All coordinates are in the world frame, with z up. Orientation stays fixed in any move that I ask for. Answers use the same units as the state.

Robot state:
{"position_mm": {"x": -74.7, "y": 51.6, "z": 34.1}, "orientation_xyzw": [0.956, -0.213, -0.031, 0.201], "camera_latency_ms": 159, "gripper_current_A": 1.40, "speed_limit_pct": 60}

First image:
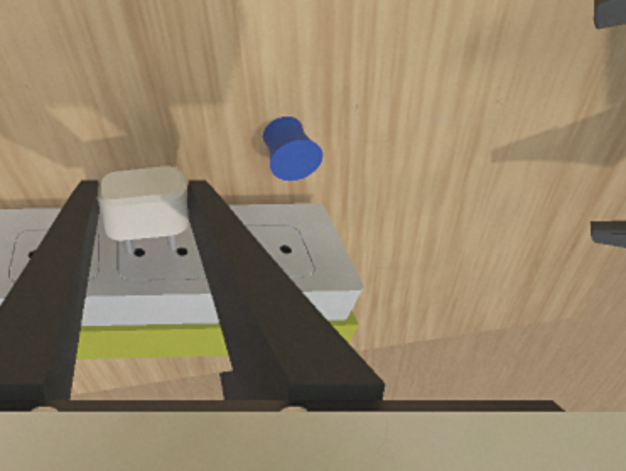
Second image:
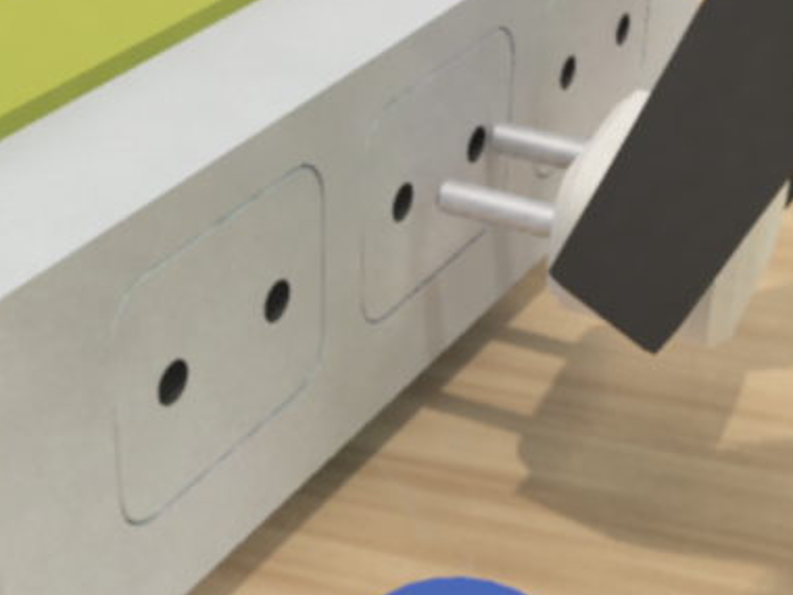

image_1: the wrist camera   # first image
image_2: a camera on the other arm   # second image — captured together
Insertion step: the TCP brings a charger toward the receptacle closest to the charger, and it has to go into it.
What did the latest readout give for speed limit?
60%
